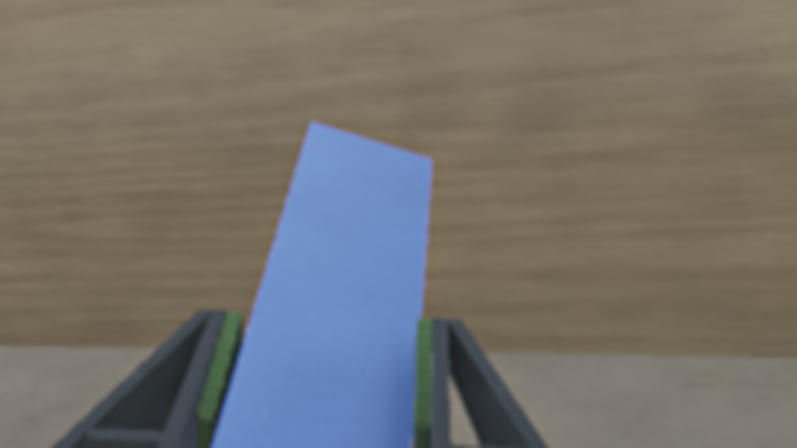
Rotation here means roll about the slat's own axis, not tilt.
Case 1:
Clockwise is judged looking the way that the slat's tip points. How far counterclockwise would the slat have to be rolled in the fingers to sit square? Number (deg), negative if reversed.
17

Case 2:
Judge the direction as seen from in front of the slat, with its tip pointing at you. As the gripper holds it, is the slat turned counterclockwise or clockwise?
Counterclockwise

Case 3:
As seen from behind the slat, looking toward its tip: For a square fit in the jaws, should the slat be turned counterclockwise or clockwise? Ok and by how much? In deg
Counterclockwise, 17 deg
